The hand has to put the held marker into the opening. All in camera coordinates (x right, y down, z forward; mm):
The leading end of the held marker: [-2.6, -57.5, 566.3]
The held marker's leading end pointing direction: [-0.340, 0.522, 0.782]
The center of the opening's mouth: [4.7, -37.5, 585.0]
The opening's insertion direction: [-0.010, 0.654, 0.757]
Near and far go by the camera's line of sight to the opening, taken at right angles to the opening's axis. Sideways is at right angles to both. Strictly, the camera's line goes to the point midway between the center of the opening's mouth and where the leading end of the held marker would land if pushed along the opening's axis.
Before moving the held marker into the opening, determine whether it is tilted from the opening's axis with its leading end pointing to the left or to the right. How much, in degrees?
19° left
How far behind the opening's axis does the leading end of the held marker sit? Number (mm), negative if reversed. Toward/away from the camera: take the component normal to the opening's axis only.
3
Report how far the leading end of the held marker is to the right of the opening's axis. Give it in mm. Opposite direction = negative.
-8
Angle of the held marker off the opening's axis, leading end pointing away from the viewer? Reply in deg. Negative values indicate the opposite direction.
7
